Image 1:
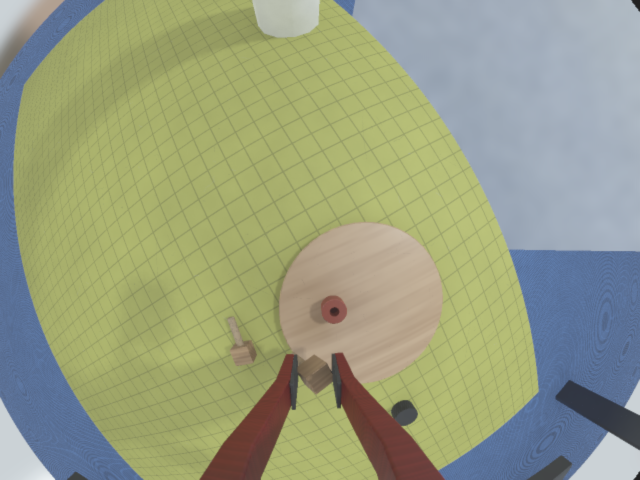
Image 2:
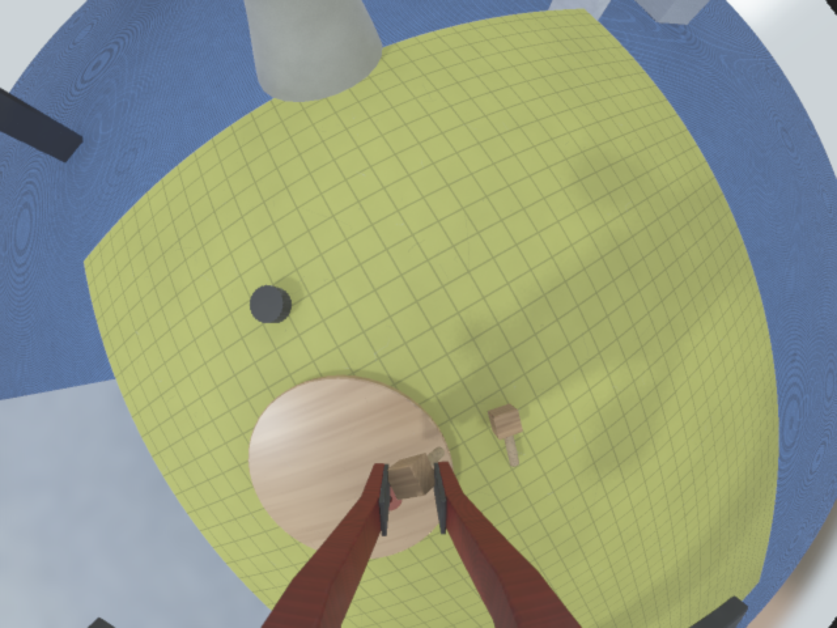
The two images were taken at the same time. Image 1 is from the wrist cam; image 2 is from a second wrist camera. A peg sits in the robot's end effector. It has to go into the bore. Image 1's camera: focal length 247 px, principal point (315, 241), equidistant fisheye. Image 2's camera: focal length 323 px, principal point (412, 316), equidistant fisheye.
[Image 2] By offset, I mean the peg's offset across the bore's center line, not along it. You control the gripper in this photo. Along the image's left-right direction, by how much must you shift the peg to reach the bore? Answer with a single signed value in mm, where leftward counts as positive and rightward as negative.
+27 mm
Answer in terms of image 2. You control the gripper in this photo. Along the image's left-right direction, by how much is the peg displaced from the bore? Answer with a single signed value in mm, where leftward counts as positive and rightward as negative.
-27 mm
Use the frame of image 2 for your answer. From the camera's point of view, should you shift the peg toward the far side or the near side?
The far side
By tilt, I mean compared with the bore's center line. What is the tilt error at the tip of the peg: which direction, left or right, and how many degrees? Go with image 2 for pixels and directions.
Right, 29°
